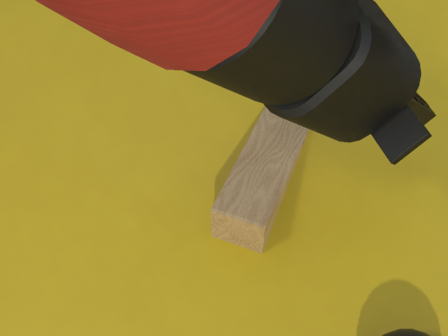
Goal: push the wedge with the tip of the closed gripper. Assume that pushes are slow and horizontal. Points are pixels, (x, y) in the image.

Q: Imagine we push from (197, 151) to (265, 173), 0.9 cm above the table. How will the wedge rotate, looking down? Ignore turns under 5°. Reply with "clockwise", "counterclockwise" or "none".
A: clockwise
